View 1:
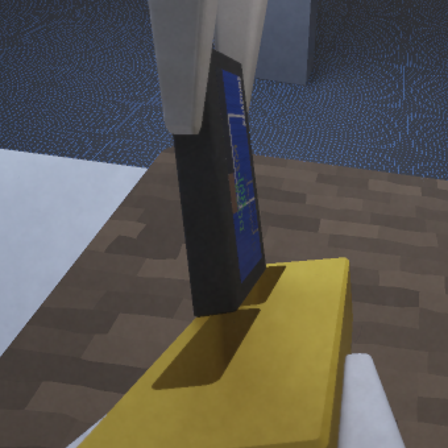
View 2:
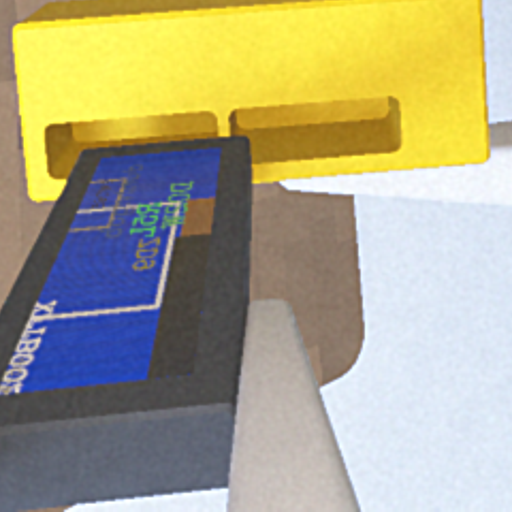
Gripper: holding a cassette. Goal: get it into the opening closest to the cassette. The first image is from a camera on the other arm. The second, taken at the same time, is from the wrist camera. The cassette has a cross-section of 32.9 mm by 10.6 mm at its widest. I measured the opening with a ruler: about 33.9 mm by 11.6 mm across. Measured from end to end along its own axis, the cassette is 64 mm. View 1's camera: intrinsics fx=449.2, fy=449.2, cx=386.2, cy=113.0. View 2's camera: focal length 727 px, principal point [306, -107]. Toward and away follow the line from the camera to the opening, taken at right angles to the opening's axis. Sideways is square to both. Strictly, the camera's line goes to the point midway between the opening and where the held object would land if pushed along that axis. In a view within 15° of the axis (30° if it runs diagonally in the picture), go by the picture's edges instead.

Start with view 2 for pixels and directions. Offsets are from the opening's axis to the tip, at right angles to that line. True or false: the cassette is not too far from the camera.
False

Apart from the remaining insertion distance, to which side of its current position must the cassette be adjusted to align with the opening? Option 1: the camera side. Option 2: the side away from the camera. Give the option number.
1

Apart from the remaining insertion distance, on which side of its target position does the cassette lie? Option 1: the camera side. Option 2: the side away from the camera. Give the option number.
2

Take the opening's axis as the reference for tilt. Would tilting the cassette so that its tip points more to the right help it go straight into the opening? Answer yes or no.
yes

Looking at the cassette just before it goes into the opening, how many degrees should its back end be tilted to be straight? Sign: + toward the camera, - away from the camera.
+3°

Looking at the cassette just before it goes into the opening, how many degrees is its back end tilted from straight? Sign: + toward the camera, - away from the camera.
-3°

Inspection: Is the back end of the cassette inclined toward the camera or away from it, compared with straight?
The back end is inclined 3° away from the camera.

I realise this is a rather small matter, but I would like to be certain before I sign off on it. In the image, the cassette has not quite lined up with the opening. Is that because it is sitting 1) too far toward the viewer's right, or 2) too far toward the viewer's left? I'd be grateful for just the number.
1

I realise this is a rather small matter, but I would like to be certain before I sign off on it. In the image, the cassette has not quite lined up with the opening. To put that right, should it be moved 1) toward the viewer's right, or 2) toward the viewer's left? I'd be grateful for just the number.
2
